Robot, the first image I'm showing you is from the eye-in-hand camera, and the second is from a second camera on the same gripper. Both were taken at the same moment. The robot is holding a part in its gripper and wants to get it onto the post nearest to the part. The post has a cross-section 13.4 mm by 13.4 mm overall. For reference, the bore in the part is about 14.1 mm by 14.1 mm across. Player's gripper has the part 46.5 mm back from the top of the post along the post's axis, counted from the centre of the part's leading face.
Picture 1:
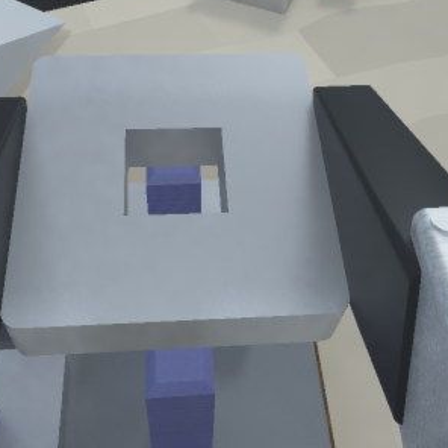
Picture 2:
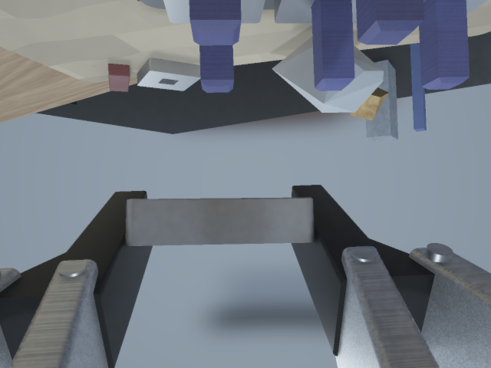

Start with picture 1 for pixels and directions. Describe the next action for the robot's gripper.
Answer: Tilt the part's back end 6° away from the camera, pivoting on its leading end. Shift the part 3.1 mm toward the camera. Then push it straight on.
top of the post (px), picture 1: [179, 357]
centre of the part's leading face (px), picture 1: [174, 205]
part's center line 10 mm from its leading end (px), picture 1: [175, 170]
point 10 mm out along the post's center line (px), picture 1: [178, 334]
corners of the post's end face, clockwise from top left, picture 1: [154, 335], [201, 332], [204, 379], [155, 383]
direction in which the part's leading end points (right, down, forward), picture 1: [-0.06, 0.63, 0.77]
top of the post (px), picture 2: [216, 38]
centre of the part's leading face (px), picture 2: [221, 204]
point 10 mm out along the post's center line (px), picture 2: [217, 74]
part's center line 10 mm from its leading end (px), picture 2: [221, 239]
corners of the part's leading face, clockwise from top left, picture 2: [124, 198], [315, 197], [282, 207], [158, 209]
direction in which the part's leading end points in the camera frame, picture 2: [-0.02, -0.99, 0.12]
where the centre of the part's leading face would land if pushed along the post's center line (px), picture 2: [216, 43]
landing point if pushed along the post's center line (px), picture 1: [179, 342]

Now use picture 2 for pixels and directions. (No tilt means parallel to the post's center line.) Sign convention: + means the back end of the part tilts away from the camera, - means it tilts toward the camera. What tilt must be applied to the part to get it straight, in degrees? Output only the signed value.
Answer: +6
